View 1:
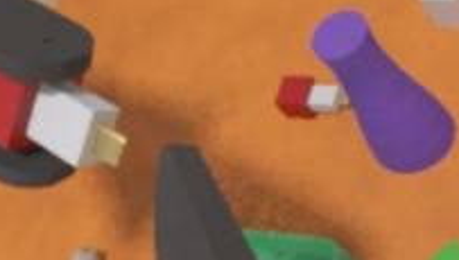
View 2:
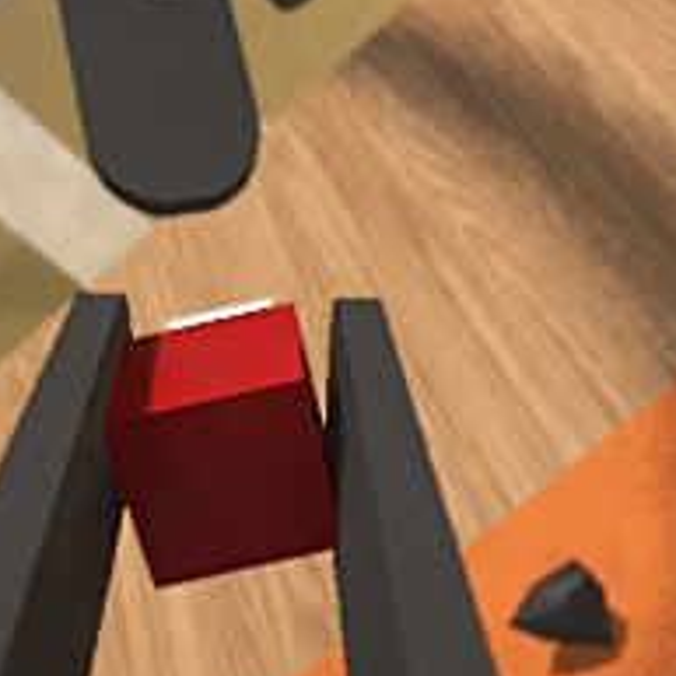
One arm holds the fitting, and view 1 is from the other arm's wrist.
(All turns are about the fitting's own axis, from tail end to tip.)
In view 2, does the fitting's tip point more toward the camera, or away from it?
away
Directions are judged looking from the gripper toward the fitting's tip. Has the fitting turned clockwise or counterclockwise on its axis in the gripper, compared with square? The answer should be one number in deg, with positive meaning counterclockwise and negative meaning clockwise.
15
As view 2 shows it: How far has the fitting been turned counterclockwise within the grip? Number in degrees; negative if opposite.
15
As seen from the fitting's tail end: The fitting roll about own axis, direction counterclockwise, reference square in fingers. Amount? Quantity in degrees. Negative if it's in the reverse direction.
15
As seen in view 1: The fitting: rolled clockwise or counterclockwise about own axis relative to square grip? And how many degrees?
clockwise, 15°
